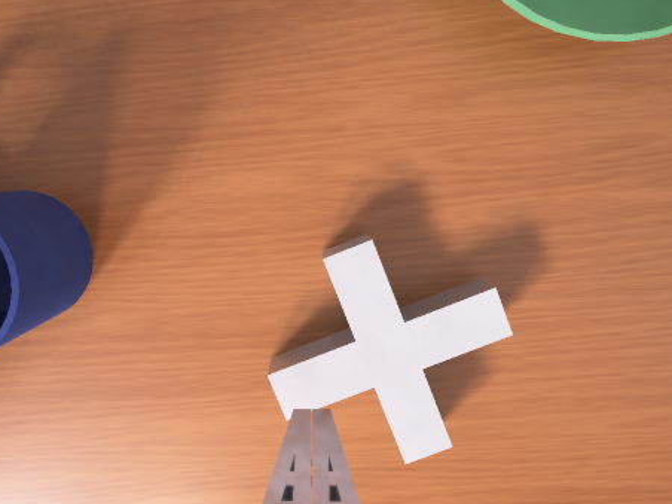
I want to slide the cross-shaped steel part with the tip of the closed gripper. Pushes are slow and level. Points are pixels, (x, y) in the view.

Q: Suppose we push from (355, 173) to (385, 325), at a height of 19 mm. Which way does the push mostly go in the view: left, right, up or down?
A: down

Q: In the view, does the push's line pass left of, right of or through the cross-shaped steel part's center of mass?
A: Through it

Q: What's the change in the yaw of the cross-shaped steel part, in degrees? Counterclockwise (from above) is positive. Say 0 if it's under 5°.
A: 0
